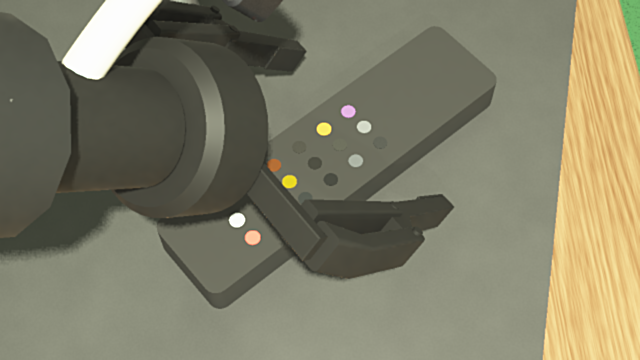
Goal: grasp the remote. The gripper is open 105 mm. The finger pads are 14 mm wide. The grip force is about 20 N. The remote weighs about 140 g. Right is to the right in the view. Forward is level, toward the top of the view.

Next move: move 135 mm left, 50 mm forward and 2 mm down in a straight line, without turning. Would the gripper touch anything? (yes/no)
yes
